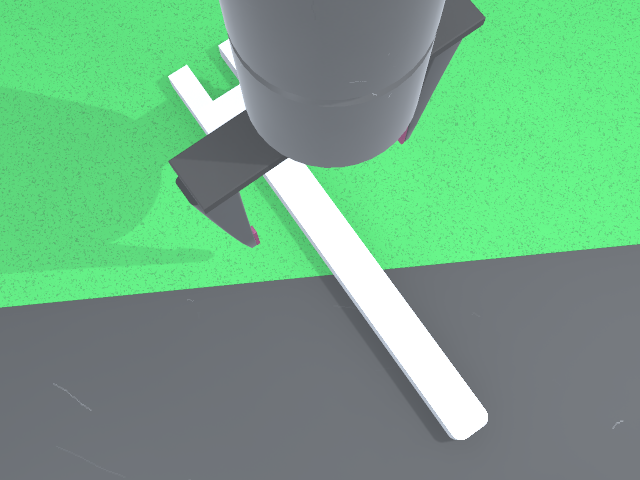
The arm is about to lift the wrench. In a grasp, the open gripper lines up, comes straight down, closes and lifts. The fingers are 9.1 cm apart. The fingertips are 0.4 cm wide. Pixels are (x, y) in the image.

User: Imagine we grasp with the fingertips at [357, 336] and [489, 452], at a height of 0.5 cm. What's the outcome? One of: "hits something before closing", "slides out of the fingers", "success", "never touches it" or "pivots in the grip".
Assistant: slides out of the fingers
